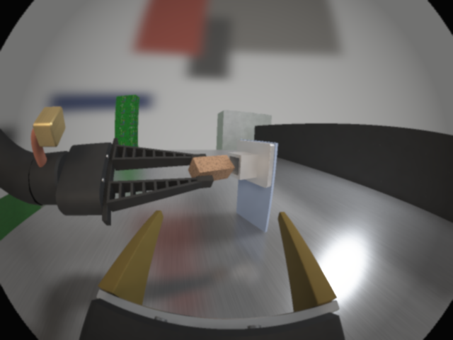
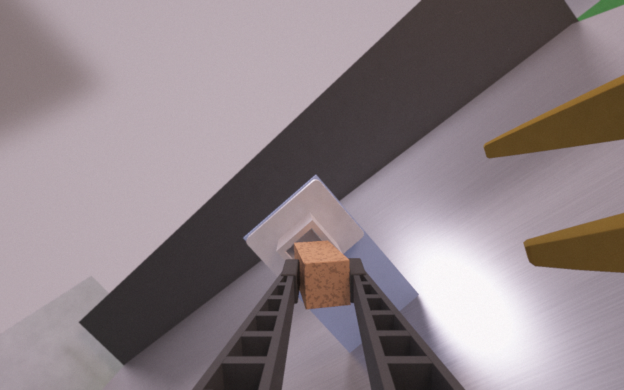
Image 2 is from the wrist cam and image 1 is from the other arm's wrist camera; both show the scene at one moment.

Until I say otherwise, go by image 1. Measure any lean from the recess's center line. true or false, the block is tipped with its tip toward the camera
false
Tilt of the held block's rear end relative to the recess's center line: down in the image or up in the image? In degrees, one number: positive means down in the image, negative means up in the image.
1.9
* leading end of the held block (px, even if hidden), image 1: (227, 166)
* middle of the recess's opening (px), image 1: (233, 165)
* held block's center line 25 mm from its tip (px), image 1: (212, 168)
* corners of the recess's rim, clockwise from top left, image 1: (229, 155), (238, 158), (237, 175), (228, 171)
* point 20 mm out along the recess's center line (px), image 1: (221, 166)
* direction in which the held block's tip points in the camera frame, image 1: [0.77, -0.10, 0.63]
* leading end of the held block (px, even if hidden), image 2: (311, 258)
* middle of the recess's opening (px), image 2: (309, 252)
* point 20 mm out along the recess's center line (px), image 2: (311, 262)
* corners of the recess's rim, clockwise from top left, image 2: (285, 251), (311, 229), (333, 254), (308, 276)
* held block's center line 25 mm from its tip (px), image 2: (317, 268)
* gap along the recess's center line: 10.3 mm
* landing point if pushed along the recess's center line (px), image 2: (310, 254)
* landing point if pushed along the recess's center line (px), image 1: (233, 166)
